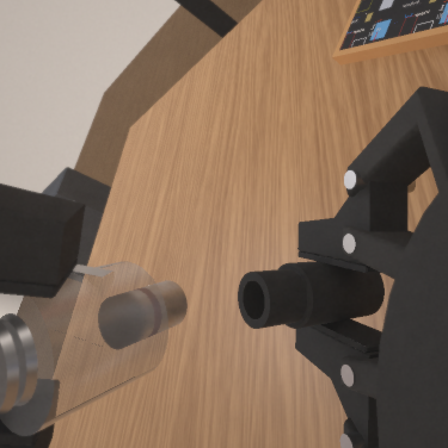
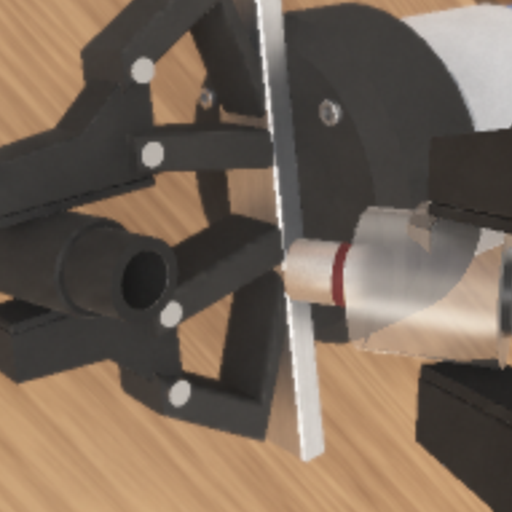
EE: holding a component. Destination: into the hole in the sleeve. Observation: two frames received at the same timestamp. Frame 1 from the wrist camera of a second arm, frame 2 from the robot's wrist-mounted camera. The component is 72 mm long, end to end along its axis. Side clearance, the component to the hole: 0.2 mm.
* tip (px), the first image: [171, 302]
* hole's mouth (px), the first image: [253, 299]
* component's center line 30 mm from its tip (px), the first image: [14, 358]
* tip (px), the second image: [294, 269]
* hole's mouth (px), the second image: [145, 279]
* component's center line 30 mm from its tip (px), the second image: [506, 292]
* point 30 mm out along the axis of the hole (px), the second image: [290, 316]
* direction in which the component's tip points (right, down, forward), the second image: [-0.95, -0.03, 0.31]
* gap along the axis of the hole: 24.9 mm
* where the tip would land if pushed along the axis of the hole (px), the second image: [177, 244]
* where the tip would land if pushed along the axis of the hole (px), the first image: [271, 291]

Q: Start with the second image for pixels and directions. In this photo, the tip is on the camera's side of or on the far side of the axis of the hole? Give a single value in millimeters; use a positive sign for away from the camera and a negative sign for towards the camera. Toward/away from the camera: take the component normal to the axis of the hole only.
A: 4.8

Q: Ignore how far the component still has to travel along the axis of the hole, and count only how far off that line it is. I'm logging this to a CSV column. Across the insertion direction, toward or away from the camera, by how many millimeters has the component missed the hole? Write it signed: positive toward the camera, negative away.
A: -4.8

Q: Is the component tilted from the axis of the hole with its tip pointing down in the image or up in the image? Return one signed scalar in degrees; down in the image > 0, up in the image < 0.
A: 5

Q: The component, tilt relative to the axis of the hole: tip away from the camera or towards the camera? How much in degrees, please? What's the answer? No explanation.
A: towards, 21°

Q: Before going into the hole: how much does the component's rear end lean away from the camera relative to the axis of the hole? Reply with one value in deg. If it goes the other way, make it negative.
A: 21

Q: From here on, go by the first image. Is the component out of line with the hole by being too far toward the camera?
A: Yes

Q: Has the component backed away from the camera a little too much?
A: No
